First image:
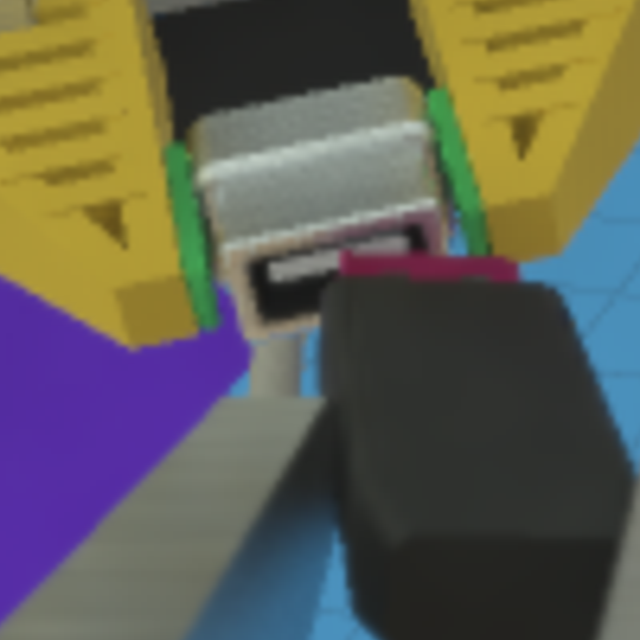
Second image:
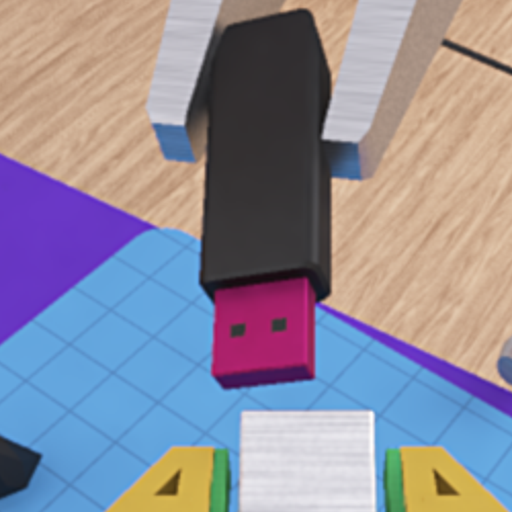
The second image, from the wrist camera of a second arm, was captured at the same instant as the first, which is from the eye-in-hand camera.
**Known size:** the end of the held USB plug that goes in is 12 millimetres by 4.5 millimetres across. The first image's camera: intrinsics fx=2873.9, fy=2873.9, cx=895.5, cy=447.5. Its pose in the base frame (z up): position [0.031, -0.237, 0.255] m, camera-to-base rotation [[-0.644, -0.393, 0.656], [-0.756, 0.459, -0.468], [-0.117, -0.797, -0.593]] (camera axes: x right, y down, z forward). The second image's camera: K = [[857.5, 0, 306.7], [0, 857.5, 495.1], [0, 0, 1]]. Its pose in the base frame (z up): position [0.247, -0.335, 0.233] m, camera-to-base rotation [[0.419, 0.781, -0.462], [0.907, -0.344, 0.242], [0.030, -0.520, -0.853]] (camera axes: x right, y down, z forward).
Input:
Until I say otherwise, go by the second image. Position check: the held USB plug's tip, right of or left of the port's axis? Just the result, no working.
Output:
left
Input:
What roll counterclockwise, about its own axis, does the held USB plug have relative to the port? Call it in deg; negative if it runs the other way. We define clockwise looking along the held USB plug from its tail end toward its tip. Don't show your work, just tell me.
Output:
-15.4
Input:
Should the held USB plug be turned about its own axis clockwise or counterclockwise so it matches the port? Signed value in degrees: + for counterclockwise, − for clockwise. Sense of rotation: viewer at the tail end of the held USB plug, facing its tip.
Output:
15.4
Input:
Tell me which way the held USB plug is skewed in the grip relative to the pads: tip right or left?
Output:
right
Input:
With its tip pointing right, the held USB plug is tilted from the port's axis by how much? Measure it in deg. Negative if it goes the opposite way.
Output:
-0.5
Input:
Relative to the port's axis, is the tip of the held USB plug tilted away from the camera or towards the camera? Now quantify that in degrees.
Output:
2.7° away
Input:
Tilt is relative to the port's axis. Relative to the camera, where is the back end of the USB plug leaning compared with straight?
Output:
Toward the camera
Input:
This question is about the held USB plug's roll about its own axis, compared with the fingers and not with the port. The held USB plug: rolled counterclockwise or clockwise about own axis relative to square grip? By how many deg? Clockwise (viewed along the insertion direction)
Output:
6.8° clockwise
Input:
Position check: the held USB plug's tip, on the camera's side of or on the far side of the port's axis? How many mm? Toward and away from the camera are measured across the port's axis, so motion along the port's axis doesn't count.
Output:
0.0 mm
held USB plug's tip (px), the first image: (426,284)
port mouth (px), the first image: (342,273)
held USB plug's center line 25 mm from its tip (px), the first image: (461,411)
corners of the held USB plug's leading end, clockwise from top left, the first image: (338,249), (516,256), (511,319), (335,312)
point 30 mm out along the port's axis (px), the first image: (380,444)
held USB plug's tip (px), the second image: (263,378)
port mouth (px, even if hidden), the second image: (307,423)
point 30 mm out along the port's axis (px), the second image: (307,218)
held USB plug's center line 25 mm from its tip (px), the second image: (267,205)
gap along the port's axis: 6.0 mm
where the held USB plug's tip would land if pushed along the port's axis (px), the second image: (262,422)
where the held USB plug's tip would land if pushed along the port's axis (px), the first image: (417,255)
